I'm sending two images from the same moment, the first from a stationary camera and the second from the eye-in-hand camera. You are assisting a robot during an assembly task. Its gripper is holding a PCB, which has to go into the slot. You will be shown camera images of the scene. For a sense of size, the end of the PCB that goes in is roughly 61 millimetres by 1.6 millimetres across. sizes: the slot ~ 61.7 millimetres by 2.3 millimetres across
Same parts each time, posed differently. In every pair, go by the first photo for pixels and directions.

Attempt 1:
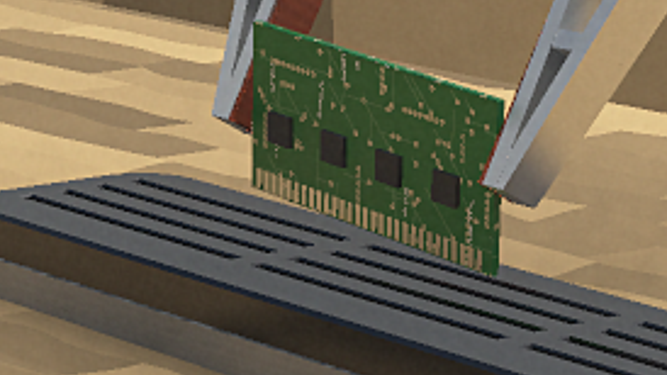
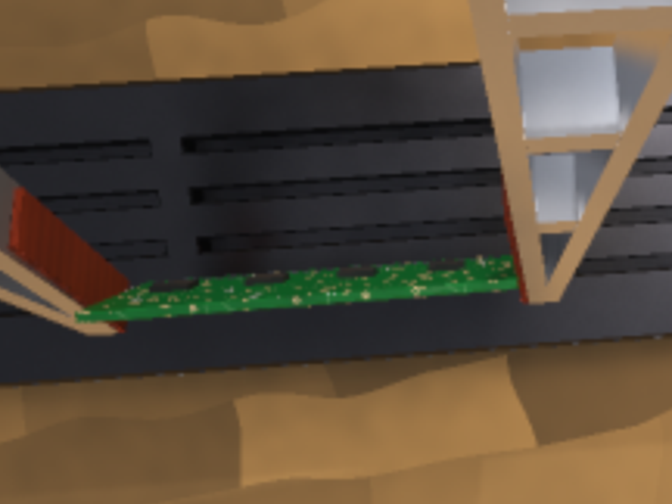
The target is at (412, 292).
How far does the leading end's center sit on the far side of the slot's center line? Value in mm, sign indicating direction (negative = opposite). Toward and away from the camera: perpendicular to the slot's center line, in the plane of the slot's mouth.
-0.7

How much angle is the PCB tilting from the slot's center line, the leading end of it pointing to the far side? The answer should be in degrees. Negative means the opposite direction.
6

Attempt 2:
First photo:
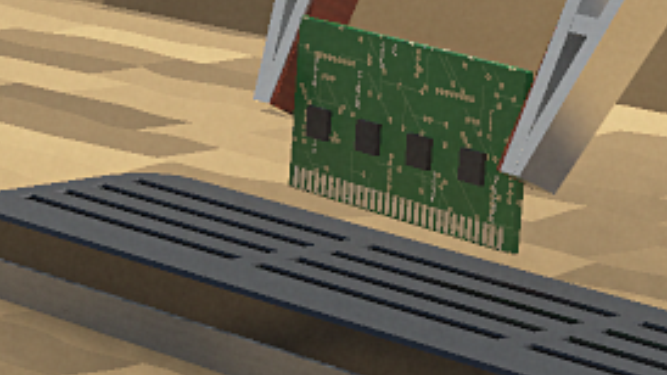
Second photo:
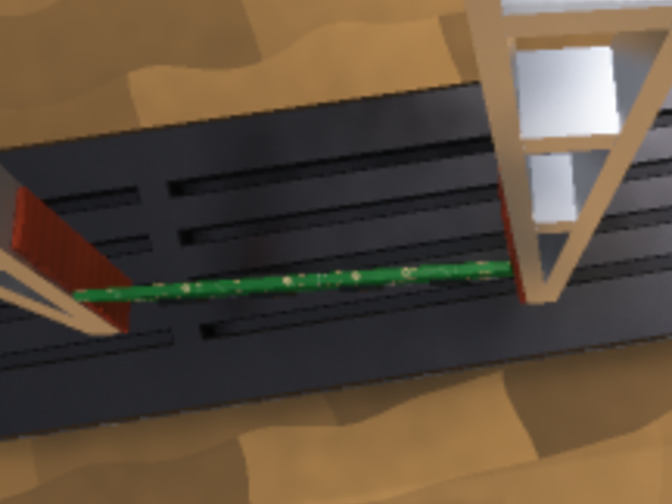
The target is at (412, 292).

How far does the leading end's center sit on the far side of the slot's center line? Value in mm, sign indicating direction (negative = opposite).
-2.6

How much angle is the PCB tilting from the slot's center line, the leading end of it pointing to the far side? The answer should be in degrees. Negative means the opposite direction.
-2
